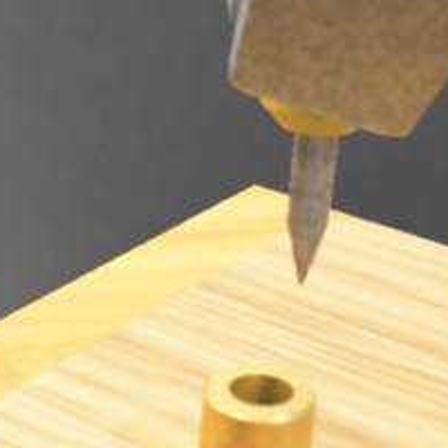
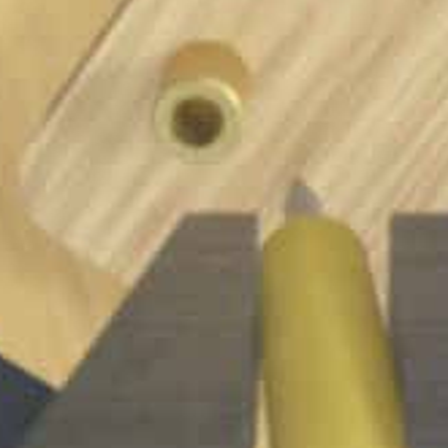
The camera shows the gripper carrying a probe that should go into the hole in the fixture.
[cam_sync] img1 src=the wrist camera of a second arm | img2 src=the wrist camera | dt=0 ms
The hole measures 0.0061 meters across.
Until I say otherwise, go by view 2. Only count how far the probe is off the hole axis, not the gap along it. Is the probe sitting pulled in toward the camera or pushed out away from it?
Pushed out away from the camera, 1.6 mm.
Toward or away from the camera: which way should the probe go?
Toward the camera
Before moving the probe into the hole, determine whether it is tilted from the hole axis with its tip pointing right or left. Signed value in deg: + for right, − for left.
-7
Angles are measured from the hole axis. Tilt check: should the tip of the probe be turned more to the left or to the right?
right
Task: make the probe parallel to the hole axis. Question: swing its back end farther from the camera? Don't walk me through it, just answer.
Yes
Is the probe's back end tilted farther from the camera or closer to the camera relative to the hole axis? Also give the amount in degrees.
2° closer
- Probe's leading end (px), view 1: (300, 283)
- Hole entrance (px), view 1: (261, 389)
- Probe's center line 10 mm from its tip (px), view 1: (312, 177)
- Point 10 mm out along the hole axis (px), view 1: (273, 289)
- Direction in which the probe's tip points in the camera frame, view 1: [-0.02, 0.88, 0.48]
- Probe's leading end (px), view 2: (297, 177)
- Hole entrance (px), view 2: (196, 122)
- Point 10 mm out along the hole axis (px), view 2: (185, 168)
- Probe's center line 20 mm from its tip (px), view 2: (314, 289)
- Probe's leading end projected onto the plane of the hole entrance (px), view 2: (299, 151)
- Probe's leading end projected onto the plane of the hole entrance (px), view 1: (294, 335)
